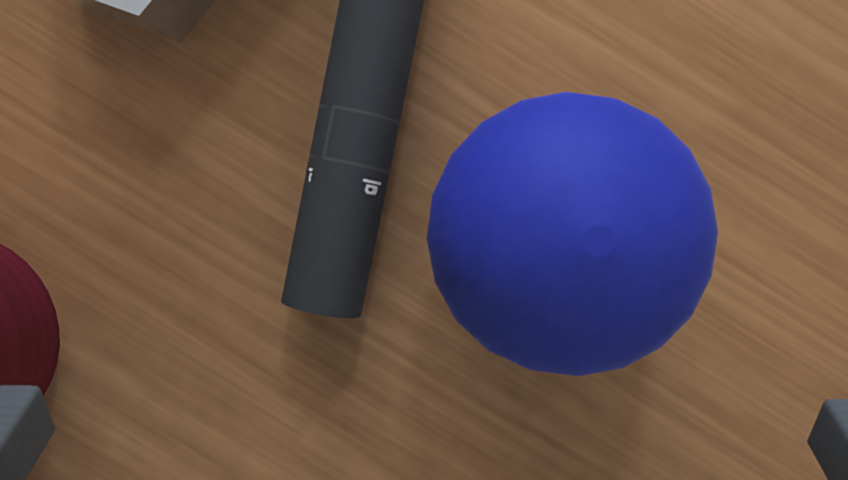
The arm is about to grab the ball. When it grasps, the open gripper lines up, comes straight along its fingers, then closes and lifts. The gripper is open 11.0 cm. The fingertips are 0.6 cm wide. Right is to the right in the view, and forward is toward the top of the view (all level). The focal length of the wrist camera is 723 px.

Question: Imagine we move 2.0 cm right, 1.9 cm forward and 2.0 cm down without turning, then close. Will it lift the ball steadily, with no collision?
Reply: Yes.
